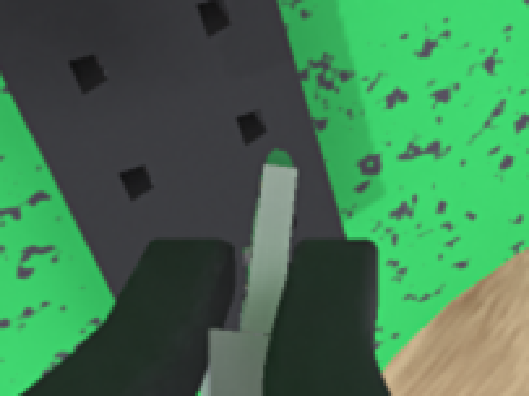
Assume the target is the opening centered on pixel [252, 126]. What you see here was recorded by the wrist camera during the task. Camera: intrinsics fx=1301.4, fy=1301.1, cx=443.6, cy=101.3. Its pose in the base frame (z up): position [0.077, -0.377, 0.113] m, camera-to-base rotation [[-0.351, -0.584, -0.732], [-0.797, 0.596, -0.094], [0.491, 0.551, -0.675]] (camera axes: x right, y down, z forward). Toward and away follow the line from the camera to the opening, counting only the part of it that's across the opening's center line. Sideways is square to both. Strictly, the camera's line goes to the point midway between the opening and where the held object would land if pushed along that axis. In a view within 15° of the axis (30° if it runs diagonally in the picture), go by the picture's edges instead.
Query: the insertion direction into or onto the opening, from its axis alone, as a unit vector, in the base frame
[0.00, 0.00, -1.00]

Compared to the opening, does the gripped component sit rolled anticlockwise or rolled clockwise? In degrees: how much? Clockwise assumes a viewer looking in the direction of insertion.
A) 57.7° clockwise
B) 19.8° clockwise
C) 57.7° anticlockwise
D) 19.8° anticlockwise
B

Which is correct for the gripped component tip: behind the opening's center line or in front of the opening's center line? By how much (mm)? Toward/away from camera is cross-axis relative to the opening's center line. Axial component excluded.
5.3 mm in front

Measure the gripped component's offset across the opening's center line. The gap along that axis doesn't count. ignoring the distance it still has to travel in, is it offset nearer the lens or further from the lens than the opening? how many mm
nearer the lens, 5.3 mm

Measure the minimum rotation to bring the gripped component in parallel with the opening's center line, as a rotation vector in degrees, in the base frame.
[29, -6, 0]

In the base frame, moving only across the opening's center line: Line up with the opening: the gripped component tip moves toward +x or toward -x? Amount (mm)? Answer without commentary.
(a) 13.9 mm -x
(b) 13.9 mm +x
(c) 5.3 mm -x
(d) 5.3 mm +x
c

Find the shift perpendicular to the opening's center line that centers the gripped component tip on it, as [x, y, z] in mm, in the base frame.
[-5.3, 0.8, 0.0]
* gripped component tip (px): [279, 156]
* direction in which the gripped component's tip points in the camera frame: [0.00, -0.71, 0.71]
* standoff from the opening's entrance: 11.5 mm
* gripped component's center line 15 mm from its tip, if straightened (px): [346, 252]
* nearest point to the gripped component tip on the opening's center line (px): [296, 190]
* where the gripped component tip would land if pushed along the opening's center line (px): [235, 93]
